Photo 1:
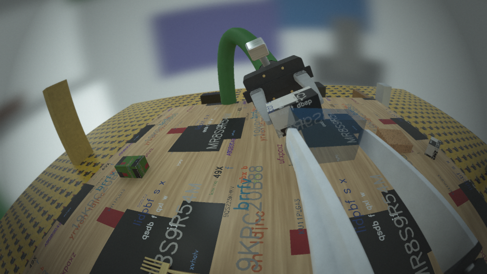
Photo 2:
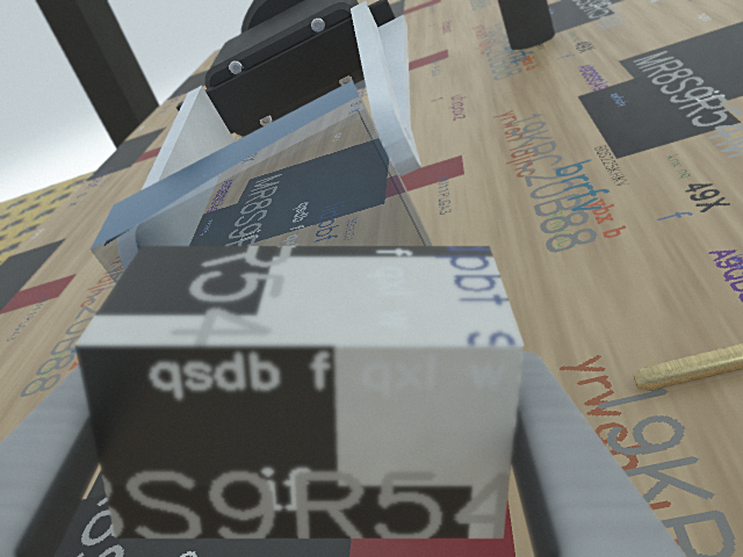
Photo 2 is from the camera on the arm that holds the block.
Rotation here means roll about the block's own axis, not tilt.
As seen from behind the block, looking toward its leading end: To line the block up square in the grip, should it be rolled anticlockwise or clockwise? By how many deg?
0 deg
